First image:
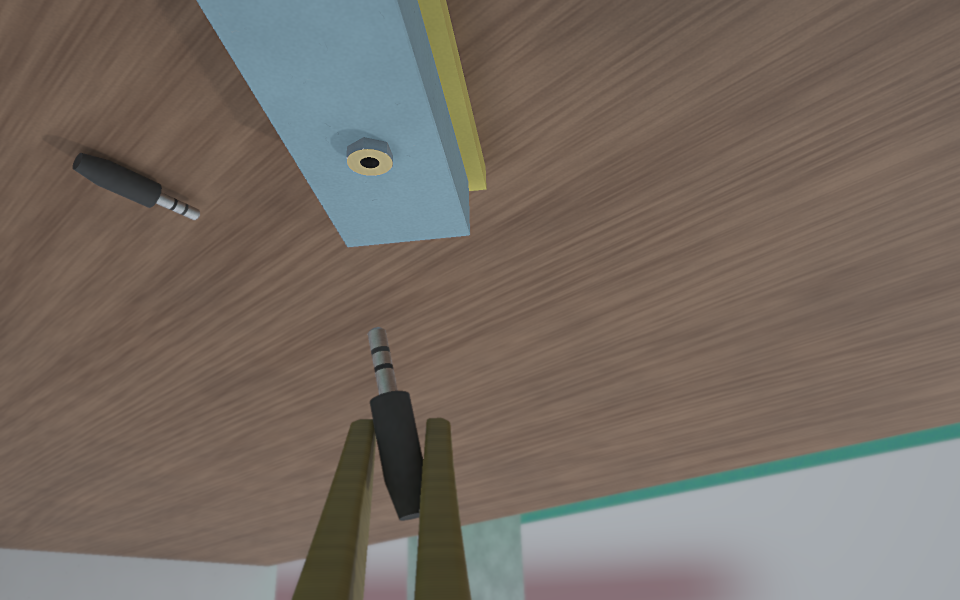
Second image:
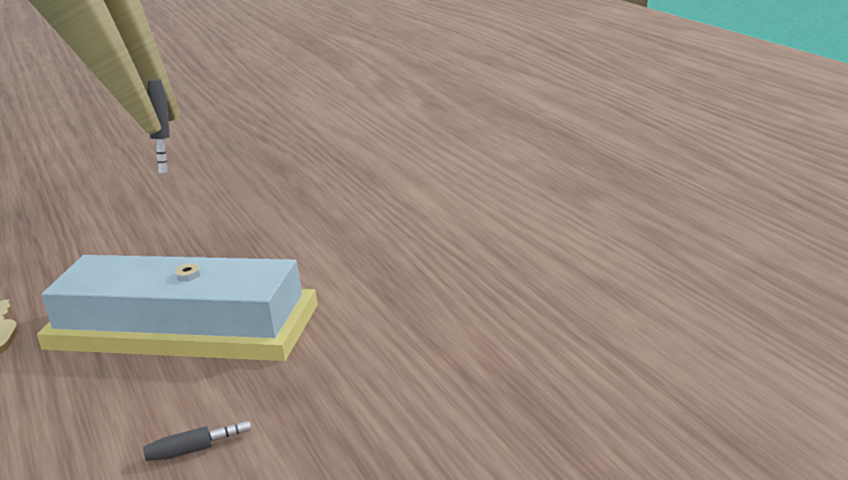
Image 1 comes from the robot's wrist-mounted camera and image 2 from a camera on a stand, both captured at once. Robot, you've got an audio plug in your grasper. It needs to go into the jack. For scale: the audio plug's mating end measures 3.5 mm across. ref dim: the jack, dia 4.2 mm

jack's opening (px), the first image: (369, 162)
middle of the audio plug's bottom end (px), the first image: (376, 329)
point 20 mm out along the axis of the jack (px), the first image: (366, 243)
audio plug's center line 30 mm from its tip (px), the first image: (406, 483)
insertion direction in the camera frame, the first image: [-0.03, -0.90, 0.43]
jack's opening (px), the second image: (187, 269)
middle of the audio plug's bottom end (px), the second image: (163, 173)
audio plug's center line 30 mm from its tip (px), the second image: (156, 95)
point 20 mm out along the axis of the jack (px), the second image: (177, 225)
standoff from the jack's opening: 40.8 mm
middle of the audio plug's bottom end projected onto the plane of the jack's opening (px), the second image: (184, 265)
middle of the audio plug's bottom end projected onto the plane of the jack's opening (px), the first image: (381, 153)
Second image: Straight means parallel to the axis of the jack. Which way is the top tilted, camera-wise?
Away from the camera.
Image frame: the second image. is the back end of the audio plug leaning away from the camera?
yes
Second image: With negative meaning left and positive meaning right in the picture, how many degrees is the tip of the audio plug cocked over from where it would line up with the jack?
-7°
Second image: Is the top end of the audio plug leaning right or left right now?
Right
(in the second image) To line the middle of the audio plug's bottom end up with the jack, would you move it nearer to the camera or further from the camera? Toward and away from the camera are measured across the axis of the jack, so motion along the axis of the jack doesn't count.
nearer
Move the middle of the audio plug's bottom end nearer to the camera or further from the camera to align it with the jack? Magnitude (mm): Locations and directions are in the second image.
nearer, 4.2 mm
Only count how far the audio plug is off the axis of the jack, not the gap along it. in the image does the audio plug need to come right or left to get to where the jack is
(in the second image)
right
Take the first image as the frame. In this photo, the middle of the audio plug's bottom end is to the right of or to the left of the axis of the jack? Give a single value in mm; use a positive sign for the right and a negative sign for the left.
2.4
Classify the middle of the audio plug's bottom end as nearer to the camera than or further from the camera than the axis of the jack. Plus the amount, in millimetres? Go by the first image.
nearer, 3.5 mm
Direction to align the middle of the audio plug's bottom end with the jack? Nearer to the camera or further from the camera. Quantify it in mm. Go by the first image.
further, 3.5 mm
